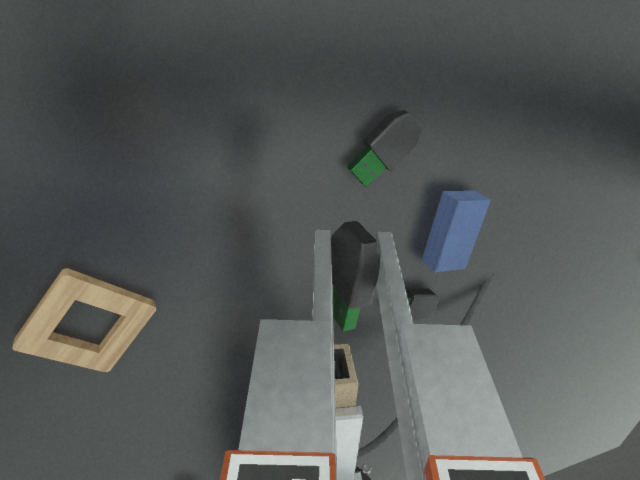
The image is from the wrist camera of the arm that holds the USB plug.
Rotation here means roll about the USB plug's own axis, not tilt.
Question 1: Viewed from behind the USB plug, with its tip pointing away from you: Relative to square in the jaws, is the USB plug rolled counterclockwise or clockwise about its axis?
counterclockwise

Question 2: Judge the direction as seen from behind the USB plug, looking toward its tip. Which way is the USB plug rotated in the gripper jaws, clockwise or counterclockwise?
counterclockwise

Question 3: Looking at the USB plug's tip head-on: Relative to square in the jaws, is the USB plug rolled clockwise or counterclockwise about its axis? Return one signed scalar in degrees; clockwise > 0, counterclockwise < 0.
27

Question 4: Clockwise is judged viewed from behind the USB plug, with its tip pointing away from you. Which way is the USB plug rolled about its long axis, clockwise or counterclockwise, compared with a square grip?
counterclockwise

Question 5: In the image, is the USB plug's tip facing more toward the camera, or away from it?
away
